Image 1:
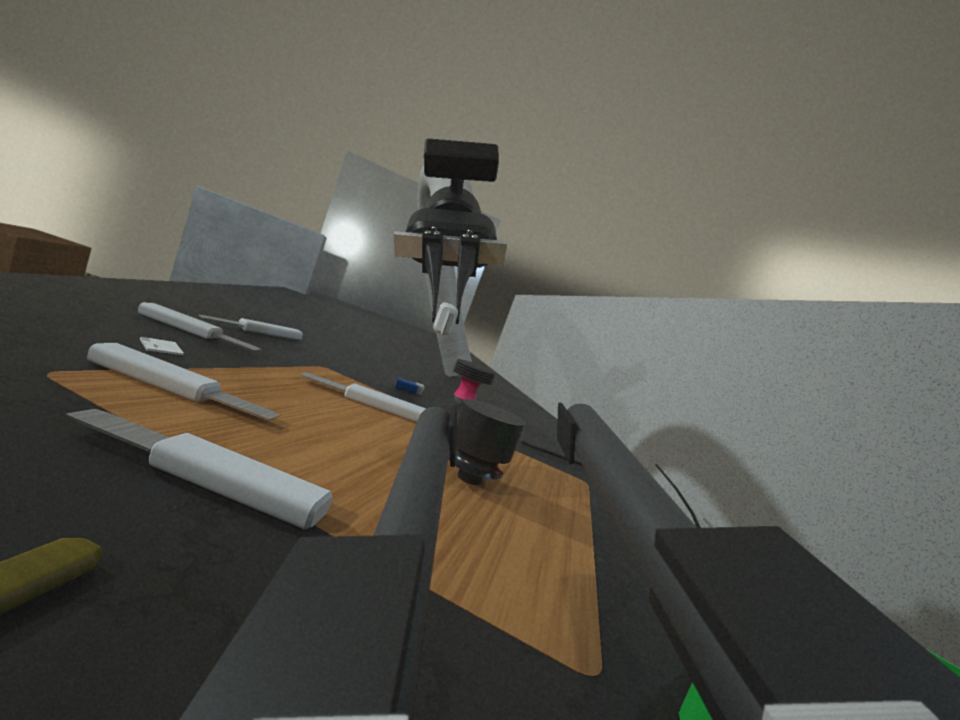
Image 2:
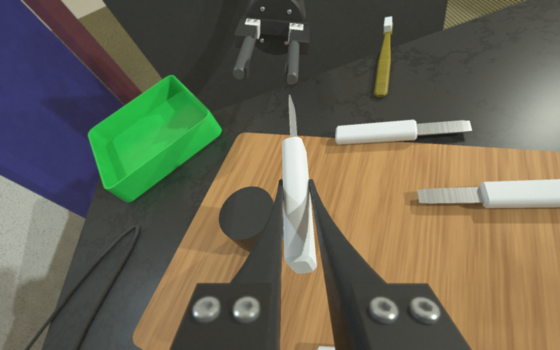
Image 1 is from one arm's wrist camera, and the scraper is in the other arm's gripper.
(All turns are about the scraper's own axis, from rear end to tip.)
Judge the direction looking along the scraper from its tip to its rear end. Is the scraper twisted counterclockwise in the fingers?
No
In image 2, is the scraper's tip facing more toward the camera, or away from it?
Away
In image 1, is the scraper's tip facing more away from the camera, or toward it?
Toward
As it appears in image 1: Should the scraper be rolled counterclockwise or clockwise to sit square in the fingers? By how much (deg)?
16 degrees counterclockwise
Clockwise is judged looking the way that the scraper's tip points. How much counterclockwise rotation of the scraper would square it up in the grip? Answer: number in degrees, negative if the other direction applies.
-16
